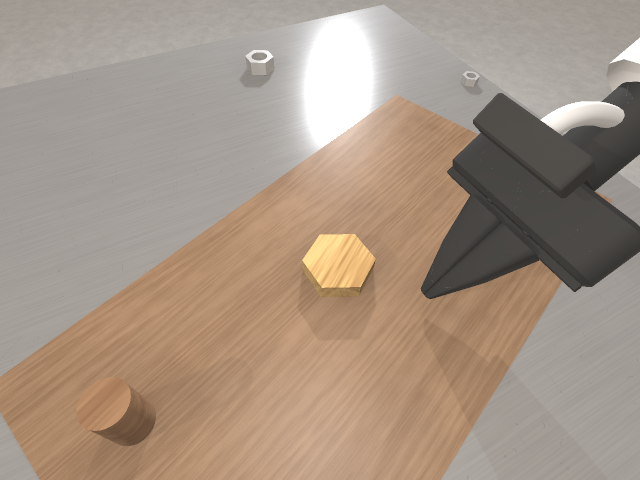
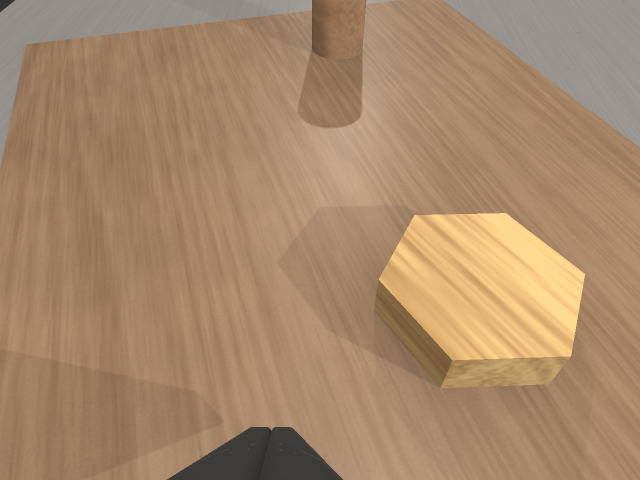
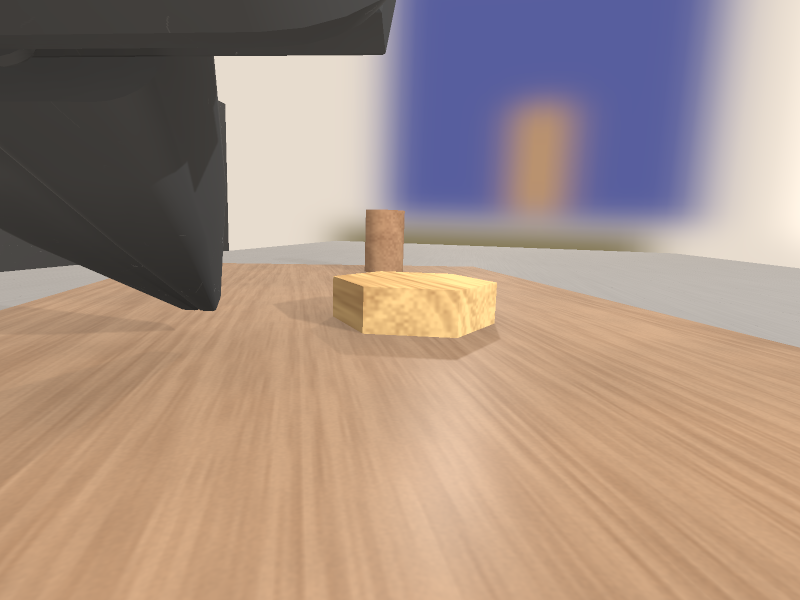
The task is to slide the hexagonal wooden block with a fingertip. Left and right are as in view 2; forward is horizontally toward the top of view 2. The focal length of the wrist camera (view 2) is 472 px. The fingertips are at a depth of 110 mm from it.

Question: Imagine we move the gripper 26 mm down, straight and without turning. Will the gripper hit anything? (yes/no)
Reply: yes
